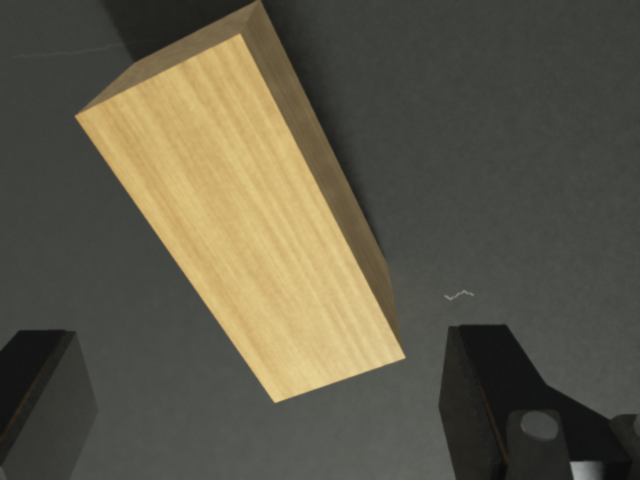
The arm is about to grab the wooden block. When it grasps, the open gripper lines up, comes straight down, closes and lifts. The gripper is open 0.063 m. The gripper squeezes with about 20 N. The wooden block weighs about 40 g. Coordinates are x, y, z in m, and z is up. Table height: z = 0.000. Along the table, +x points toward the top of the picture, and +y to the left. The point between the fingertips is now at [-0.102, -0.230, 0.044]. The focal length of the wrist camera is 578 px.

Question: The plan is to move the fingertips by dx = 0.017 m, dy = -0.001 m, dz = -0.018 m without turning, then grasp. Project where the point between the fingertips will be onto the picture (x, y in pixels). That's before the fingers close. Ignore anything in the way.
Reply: [273, 235]

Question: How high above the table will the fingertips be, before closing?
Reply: 0.025 m

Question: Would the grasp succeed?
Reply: Yes.

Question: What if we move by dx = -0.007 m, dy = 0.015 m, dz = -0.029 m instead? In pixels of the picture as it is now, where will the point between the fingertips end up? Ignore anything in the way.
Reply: [210, 304]

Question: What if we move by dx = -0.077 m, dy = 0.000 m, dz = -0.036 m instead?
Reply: [285, 478]
